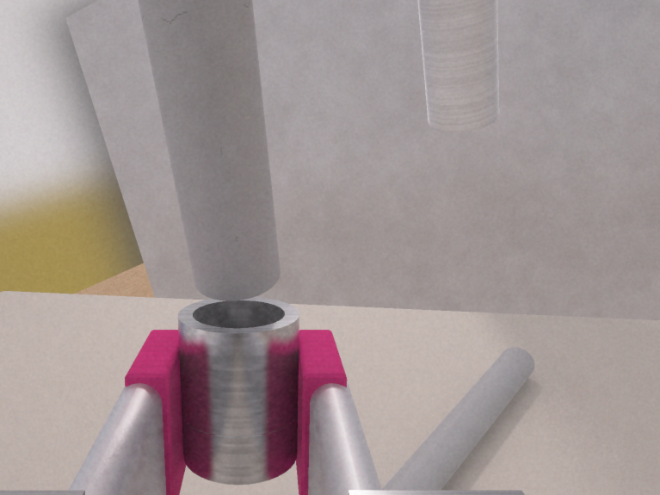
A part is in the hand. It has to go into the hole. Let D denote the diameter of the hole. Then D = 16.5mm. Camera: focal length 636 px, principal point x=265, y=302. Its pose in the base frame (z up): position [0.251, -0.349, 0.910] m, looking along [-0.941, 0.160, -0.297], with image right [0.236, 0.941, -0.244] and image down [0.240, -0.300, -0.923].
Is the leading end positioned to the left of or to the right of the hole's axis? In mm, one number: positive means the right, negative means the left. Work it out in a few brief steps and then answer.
Leading end at x=237, y=275, hole at x=238, y=313
Gap along the axis ≈ 5.4 mm
Pushed straight in, it lands at x=237, y=303
Its miss has a component of 0.9 px to the left
Scale that way ≈ 5.46 px/mm
Offset = 0.9 / 5.46 = 0.2 mm
Final answer: -0.2
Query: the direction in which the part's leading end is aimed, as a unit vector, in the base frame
[-0.33, -0.06, -0.94]
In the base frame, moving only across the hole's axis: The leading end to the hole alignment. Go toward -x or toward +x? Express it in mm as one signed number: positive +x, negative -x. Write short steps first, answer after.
Move to the right ≈ 0.2 mm, along [0.19, 0.95, -0.24]
Move further from the camera ≈ -6.3 mm, along [-0.98, 0.20, -0.01]
x: 0.2 × 0.19 + -6.3 × -0.98 = 6.2 mm
Final answer: 6.2
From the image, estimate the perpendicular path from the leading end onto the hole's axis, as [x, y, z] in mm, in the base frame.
[6.2, -1.1, 0.0]
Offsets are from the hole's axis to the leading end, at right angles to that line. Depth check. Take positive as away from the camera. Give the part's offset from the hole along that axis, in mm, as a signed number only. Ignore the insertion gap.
+6.3
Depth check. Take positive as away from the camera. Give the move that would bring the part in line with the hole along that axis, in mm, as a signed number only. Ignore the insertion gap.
-6.3
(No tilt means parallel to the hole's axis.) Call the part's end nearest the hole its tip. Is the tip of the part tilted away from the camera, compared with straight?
Yes
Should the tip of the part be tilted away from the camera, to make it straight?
No
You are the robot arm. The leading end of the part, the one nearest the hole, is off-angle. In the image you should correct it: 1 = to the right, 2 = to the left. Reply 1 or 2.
2
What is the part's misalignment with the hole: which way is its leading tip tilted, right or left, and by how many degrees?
Right, 7 degrees
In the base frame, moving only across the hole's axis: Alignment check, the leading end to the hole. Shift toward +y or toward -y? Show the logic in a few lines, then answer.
Move to the right ≈ 0.2 mm, along [0.19, 0.95, -0.24]
Move further from the camera ≈ -6.3 mm, along [-0.98, 0.20, -0.01]
y: 0.2 × 0.95 + -6.3 × 0.2 = -1.1 mm
Final answer: -y
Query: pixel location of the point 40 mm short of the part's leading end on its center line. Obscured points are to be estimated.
x=203, y=52
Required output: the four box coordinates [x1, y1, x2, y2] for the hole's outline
[192, 300, 284, 328]
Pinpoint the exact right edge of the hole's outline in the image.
x=284, y=312
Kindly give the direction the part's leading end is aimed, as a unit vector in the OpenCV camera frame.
[0.10, 0.81, 0.58]
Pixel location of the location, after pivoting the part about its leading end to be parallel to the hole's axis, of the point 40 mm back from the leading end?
x=234, y=43
